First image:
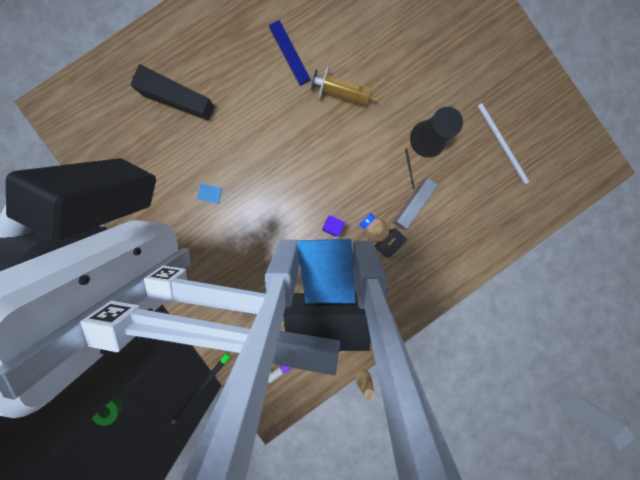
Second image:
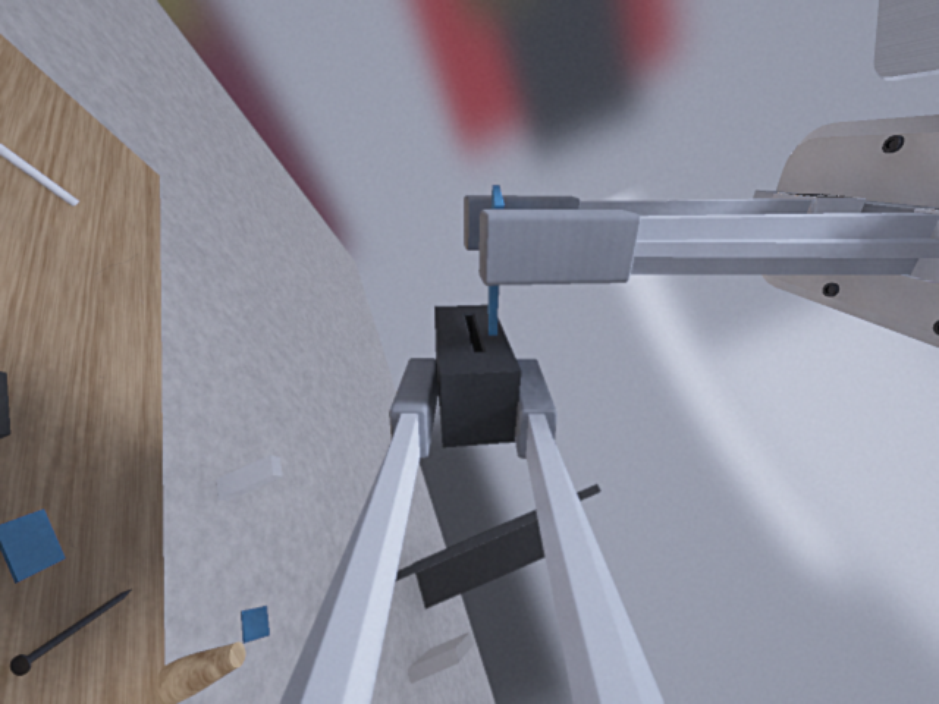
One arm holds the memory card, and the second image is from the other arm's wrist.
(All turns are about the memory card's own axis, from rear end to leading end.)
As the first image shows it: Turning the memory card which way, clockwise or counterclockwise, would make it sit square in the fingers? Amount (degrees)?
counterclockwise, 8.1°
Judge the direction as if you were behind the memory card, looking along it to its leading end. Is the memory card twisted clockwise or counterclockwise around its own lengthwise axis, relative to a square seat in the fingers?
clockwise
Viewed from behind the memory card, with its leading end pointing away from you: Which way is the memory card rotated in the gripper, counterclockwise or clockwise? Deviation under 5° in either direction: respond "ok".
clockwise
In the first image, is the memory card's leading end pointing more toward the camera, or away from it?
away
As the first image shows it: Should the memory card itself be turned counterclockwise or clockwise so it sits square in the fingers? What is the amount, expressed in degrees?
counterclockwise, 8.1°
